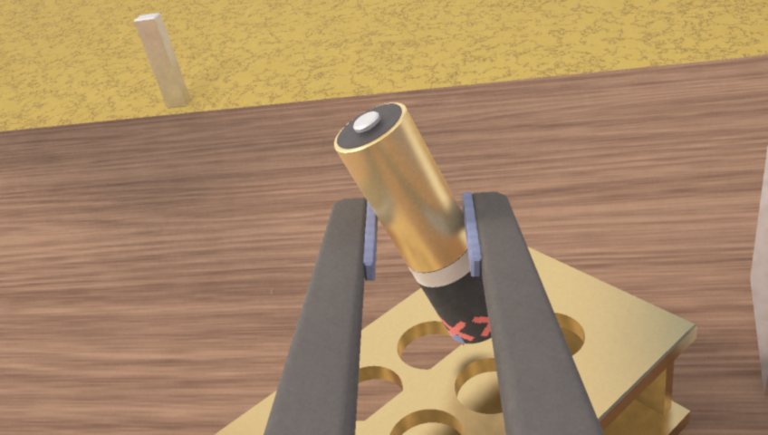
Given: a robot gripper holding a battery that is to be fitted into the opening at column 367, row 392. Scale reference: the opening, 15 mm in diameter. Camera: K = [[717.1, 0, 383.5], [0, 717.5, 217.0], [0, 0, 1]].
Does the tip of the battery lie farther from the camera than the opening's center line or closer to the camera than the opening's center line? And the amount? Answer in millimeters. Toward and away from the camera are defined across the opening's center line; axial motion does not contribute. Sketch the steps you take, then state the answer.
Tip at (480, 318), opening at (367, 392)
Gap along the axis ≈ 8.9 mm
Pushed straight in, it lands at (484, 349)
Its miss has a component of 19.0 px farther from the camera
Scale that way ≈ 3.45 px/mm
Offset = 19.0 / 3.45 = 5.5 mm
Answer: farther, 5.5 mm
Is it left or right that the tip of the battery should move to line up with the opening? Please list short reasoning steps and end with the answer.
Tip at (480, 318), opening at (367, 392)
Gap along the axis ≈ 8.9 mm
Pushed straight in, it lands at (484, 349)
Its miss has a component of 123.4 px right
Scale that way ≈ 4.71 px/mm
Offset = 123.4 / 4.71 = 26.2 mm
Answer: left
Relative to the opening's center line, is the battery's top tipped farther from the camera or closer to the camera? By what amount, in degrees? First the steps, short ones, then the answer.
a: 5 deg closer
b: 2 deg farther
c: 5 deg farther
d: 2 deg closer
If it were straight, the battery would be seen about 48° from end-on
It's seen about 50° from end-on
Its top leans 50 - 48 = 2° farther from the camera, so its tip points closer to the camera
Answer: b
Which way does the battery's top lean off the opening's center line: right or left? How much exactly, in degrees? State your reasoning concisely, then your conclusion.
Tip at (480, 318)
50 mm back along its center line: (368, 125)
If it were straight, that would be at (450, 101)
The difference has a component of 84.2 px left
At about 5.81 px/mm, that's 84.2 / 5.81 = 14.5 mm
Its top leans asin(14.5 / 50) = 17° that way, so its tip points right
Answer: left, 17 deg
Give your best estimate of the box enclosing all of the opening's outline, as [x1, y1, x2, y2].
[332, 365, 403, 421]
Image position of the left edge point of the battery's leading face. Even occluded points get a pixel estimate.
(449, 332)
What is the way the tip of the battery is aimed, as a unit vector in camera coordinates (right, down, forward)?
[0.46, 0.74, 0.49]
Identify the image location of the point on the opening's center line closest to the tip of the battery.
(359, 362)
